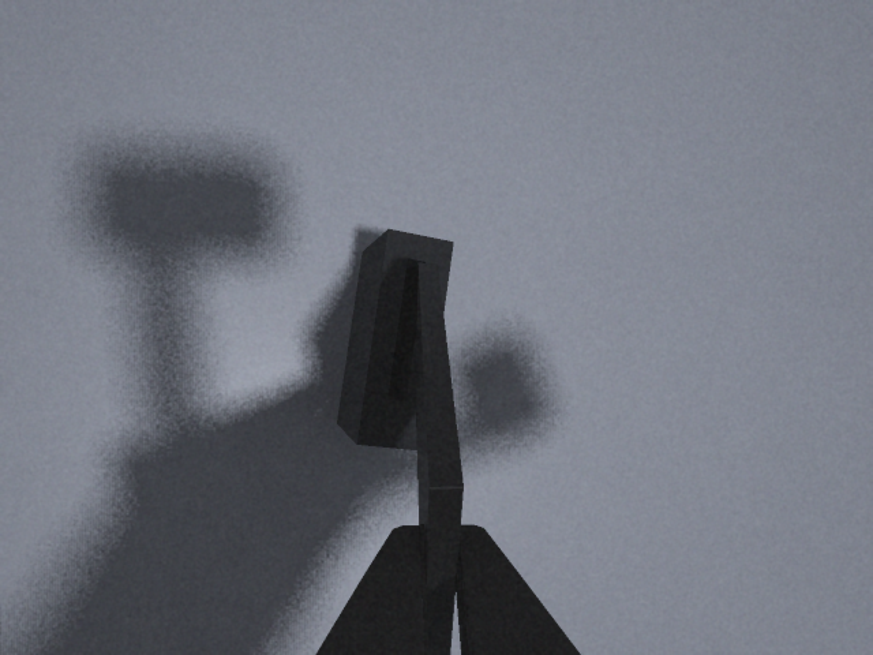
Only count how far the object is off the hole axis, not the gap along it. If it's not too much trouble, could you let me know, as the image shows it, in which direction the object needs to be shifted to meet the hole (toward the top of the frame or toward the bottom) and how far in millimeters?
Toward the top of the frame, 0.7 mm
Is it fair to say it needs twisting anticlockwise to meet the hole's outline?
No
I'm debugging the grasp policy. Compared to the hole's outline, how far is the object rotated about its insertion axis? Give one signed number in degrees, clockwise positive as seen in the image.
-11.6°
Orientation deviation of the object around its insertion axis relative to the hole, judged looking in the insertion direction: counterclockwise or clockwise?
counterclockwise
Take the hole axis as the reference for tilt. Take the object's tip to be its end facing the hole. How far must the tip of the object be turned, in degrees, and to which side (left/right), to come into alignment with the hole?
11.4 degrees, left
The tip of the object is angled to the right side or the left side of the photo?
It is angled to the right side.
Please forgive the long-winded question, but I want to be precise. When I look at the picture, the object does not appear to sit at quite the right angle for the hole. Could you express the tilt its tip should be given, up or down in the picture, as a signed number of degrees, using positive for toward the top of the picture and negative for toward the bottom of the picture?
-31.5°
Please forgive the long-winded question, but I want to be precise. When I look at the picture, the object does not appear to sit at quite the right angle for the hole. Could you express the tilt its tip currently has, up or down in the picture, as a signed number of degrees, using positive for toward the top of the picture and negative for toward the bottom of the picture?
+31.5°
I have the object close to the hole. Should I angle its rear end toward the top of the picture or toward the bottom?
Top
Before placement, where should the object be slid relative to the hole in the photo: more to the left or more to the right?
It should be slid more to the left.
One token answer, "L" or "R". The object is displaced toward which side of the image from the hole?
R
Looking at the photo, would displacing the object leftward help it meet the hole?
Yes
